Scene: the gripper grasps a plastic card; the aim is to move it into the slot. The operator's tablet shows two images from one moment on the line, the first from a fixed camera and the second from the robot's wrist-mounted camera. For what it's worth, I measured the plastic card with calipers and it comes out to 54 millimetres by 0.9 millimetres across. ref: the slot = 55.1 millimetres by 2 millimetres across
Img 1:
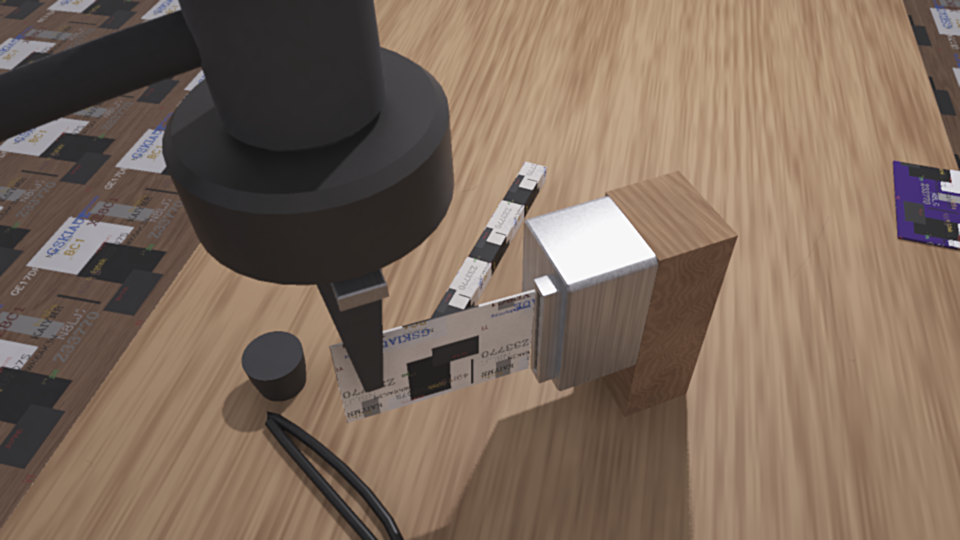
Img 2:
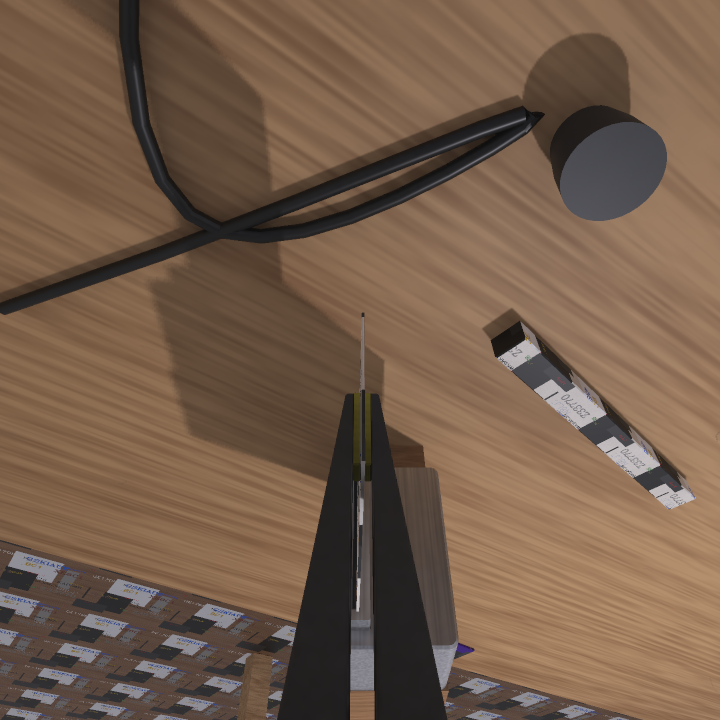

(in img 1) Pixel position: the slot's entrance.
(536, 334)
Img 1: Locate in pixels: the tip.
(531, 331)
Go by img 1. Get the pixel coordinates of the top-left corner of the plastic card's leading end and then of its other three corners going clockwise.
(534, 291), (535, 293), (528, 366), (528, 365)
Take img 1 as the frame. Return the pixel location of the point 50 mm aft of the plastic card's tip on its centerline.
(422, 362)
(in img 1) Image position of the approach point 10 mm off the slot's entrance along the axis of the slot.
(515, 341)
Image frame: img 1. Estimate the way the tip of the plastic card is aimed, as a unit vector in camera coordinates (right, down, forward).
[0.94, -0.25, 0.24]
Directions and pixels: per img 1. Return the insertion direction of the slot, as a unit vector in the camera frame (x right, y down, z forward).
[0.93, -0.28, 0.23]
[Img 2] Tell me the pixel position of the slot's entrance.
(355, 534)
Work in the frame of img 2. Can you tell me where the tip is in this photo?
(358, 537)
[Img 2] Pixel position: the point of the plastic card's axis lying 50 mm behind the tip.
(360, 457)
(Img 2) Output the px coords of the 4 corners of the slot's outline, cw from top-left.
(354, 475), (358, 475), (358, 606), (352, 606)
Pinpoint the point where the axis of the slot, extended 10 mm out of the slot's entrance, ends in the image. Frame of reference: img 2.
(355, 519)
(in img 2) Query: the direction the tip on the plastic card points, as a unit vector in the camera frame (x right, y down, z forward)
[-0.02, 0.73, 0.69]
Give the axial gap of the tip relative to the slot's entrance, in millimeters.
2.1 mm
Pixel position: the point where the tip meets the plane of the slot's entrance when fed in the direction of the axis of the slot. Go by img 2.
(358, 540)
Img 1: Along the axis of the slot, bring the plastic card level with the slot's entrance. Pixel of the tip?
(535, 329)
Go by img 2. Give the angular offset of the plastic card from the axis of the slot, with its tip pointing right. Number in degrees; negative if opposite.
-1.2
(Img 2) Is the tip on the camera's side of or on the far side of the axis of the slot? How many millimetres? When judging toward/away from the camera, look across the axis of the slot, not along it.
camera's side, 2.4 mm
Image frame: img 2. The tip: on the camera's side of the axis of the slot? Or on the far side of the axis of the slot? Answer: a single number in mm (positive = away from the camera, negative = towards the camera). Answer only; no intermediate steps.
-2.4
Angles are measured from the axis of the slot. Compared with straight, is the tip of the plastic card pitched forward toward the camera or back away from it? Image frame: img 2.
The tip is pitched back away from the camera.
